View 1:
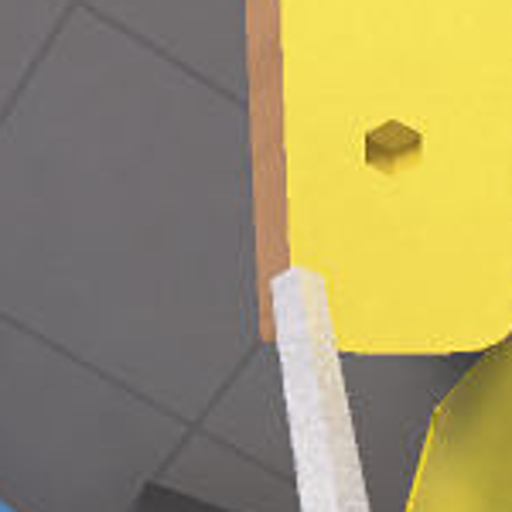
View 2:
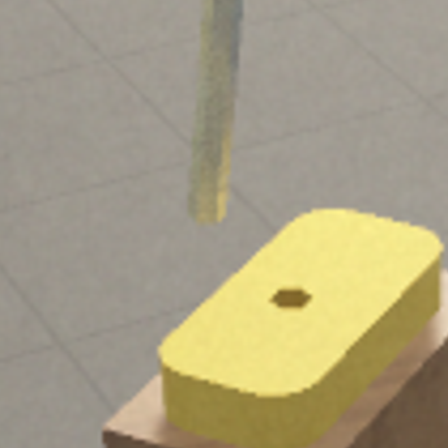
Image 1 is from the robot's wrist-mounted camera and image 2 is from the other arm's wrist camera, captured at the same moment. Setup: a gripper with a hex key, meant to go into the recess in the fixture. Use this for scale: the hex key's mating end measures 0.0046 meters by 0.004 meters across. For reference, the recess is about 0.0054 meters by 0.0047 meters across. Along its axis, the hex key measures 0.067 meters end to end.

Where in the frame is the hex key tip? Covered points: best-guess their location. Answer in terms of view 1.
(297, 288)

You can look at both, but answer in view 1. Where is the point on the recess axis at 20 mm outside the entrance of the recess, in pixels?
(392, 261)

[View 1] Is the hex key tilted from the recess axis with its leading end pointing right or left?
Left

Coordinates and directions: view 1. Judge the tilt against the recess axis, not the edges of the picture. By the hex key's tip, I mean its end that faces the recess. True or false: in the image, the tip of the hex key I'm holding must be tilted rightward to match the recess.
True

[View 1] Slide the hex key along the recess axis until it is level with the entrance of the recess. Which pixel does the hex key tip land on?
(305, 215)

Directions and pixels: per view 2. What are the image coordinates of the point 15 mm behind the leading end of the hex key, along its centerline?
(214, 109)

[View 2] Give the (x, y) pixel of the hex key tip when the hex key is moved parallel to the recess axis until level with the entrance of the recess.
(211, 308)

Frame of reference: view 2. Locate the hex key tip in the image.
(206, 216)

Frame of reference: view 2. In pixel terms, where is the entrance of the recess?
(290, 298)

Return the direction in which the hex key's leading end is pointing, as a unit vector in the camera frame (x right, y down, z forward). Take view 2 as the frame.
[-0.10, 0.86, 0.50]

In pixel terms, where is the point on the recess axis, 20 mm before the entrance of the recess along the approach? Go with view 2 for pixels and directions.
(284, 154)

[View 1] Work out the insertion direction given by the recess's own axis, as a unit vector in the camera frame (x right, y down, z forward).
[0.00, -0.41, 0.91]

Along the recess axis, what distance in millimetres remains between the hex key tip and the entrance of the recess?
12.9 mm

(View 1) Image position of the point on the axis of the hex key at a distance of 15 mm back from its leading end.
(314, 392)

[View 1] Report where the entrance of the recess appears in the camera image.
(393, 148)

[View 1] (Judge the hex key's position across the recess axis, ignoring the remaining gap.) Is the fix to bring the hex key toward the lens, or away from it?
Toward the lens, 6.8 mm.

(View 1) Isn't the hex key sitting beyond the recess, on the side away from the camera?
Yes
